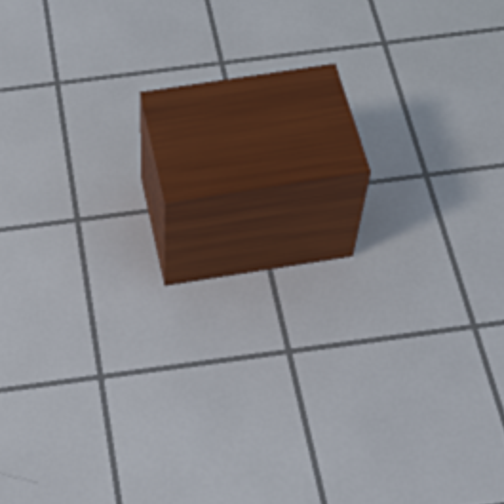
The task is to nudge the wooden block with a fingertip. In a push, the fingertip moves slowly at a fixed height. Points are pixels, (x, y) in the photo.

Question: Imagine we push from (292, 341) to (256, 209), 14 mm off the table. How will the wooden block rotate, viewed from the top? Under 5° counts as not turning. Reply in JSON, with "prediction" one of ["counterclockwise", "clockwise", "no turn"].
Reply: {"prediction": "no turn"}
